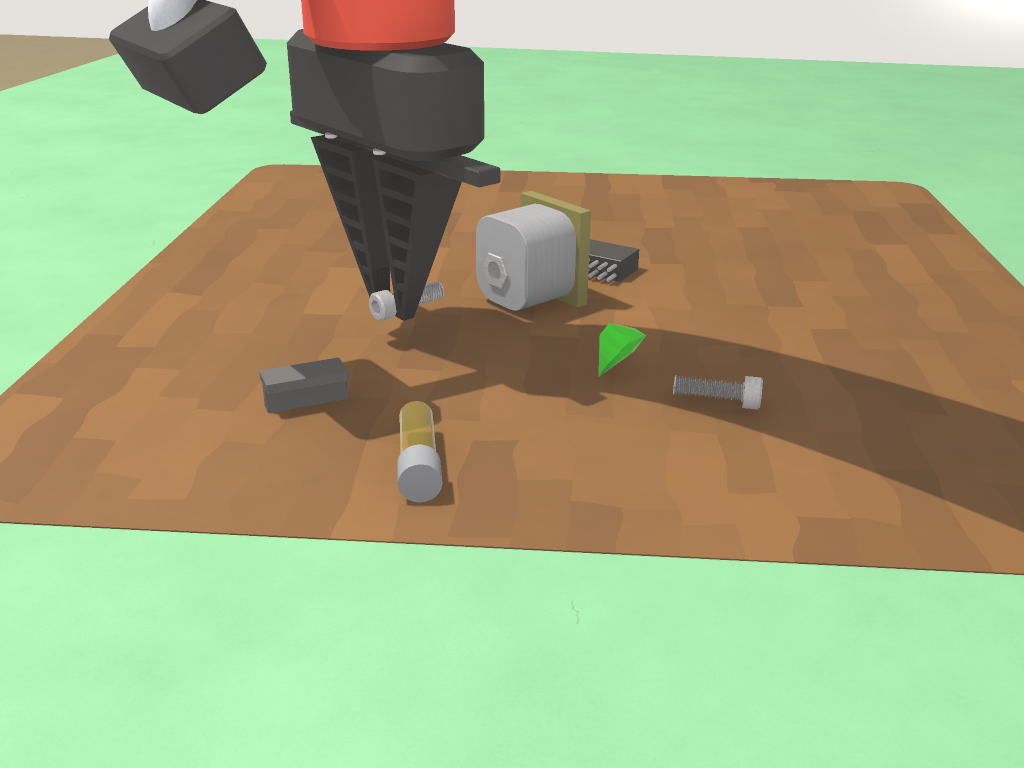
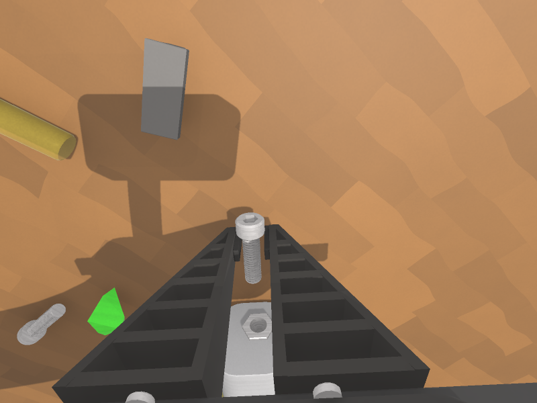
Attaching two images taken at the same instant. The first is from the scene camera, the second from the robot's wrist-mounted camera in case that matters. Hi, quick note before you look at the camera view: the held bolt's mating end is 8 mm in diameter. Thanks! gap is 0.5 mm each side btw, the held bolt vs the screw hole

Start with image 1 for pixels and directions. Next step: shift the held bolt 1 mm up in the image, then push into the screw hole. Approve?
Yes. It's already straight, so go ahead.
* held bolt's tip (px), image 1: [439, 289]
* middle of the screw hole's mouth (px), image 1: [494, 271]
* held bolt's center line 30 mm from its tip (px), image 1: [382, 305]
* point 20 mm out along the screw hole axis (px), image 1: [460, 281]
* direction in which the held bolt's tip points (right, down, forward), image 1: [0.78, -0.28, 0.56]
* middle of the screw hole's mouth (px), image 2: [258, 324]
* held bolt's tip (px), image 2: [253, 278]
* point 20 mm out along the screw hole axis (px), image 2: [255, 297]
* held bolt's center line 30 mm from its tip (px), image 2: [250, 225]
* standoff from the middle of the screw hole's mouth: 32 mm
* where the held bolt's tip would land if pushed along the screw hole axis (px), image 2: [258, 322]
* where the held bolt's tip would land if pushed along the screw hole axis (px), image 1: [494, 273]
